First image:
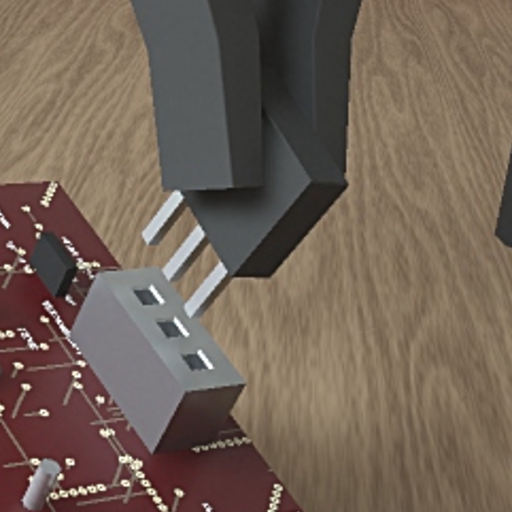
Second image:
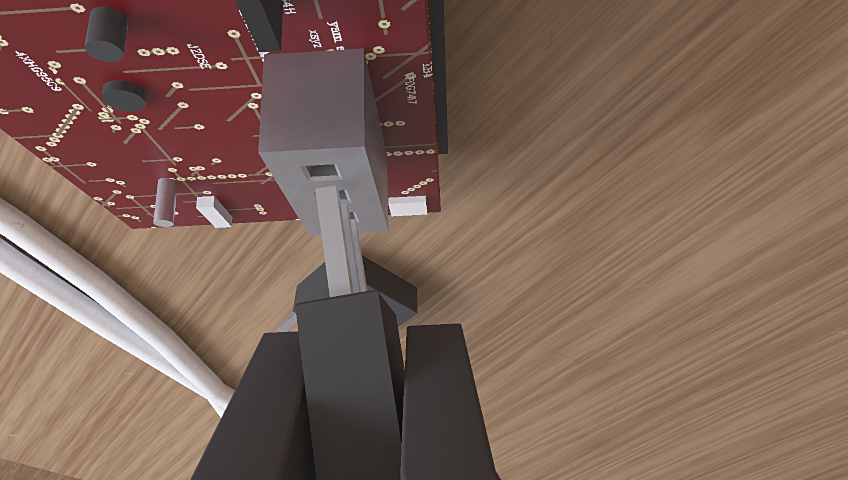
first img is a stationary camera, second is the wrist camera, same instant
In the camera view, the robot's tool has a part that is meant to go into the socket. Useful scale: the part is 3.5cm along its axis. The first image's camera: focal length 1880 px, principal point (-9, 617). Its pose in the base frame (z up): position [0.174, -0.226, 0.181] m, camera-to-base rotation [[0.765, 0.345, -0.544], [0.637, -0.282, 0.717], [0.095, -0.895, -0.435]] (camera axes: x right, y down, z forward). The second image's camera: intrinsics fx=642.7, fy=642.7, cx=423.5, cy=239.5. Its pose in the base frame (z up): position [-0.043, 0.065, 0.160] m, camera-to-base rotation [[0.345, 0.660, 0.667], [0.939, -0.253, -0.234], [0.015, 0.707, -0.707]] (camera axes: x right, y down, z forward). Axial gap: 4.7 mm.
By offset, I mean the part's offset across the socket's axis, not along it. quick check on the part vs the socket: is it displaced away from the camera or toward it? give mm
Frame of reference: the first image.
away from the camera, 6.3 mm
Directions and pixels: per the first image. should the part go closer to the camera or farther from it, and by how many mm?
closer to the camera, 6.3 mm
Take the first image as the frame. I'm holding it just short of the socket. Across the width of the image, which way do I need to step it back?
To the right.
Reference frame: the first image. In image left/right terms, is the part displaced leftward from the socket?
Yes
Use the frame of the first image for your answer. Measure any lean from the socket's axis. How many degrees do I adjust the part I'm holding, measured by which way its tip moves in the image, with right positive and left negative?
10°
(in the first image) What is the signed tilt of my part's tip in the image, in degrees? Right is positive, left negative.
-10°
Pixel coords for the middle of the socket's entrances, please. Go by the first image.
(171, 327)
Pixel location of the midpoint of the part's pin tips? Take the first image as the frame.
(170, 275)
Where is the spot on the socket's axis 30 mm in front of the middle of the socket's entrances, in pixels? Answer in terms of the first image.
(245, 182)
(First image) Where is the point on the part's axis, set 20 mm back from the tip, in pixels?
(237, 191)
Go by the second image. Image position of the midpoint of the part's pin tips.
(338, 207)
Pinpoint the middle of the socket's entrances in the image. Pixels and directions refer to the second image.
(332, 197)
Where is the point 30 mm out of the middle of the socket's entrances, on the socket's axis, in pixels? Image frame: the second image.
(330, 412)
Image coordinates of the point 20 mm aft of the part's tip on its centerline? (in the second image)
(360, 361)
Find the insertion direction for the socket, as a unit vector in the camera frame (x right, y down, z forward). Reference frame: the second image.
[-0.04, -0.94, 0.35]
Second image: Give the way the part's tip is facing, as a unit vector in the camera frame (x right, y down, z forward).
[-0.17, -0.96, 0.22]
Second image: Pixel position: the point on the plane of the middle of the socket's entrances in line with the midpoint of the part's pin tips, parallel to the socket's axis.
(338, 175)
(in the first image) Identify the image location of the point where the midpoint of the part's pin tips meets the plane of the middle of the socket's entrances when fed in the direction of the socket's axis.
(159, 297)
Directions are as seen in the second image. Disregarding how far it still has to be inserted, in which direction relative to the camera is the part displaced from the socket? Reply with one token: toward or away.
toward
